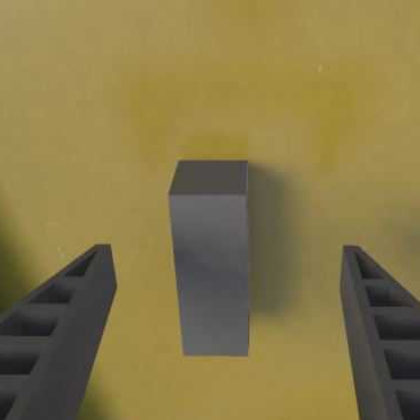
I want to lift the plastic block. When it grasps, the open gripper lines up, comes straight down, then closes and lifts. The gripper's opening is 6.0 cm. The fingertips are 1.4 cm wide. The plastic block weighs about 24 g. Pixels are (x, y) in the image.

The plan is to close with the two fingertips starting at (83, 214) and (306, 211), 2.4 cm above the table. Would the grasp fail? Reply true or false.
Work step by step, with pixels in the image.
Way in: clear.
Between the pads: nothing. They close 0.3 cm short of it.
Answer: true
